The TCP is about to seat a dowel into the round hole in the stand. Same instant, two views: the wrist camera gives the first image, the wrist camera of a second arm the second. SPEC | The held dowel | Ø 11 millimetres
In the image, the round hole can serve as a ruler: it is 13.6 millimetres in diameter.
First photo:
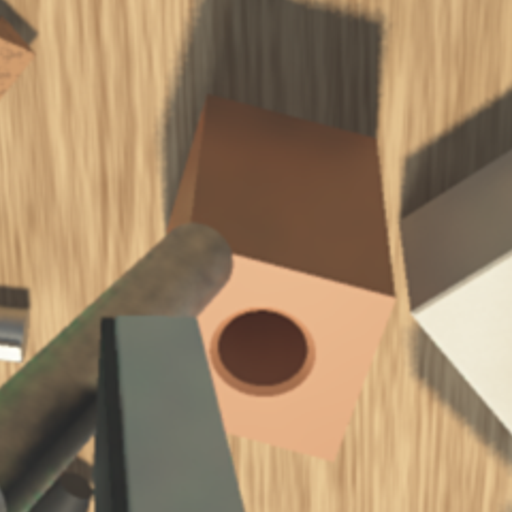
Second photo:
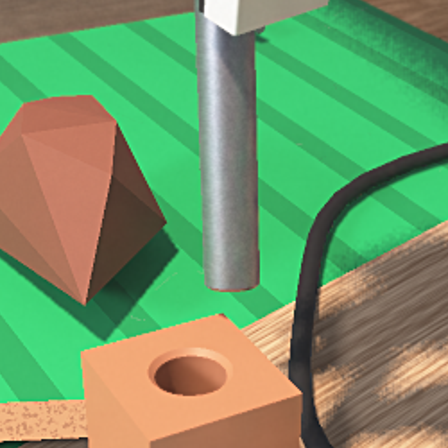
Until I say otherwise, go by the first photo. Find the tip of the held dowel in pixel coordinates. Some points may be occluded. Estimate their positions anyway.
(197, 258)

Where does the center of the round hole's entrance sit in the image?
(262, 352)

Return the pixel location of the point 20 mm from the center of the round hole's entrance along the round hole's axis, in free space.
(259, 428)

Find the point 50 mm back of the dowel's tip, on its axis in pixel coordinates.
(72, 386)

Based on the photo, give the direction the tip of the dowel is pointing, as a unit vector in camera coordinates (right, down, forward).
[0.37, -0.23, 0.90]

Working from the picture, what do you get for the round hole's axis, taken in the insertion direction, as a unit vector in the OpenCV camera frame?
[0.14, -0.42, 0.90]

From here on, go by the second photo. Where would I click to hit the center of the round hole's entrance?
(190, 371)

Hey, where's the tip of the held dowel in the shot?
(232, 286)

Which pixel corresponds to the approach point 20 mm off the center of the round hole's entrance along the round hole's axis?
(188, 278)

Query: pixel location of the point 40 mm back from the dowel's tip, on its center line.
(226, 77)

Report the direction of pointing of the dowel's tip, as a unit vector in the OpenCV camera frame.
[0.01, 0.95, 0.32]

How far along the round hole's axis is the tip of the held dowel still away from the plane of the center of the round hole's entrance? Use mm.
6.6 mm

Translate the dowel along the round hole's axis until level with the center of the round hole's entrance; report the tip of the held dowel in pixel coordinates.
(232, 314)

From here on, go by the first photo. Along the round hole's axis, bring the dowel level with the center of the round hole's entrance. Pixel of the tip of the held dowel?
(199, 237)

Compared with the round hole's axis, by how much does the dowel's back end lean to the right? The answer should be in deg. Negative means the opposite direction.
-14

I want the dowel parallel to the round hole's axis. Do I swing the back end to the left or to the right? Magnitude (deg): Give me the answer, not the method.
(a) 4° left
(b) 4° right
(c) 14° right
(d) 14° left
c

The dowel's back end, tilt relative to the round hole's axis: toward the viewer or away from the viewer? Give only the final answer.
Toward

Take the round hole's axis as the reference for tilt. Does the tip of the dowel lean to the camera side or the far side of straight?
It leans to the far side, by 10°.

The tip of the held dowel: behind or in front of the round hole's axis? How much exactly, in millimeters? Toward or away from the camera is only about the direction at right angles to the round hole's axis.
In front, 18.8 mm

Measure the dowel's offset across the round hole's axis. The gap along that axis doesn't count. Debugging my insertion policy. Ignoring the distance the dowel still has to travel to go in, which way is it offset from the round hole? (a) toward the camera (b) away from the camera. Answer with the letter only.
a

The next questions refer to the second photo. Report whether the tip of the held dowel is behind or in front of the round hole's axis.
Behind

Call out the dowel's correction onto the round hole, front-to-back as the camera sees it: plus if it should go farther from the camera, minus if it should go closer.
-19.9 mm
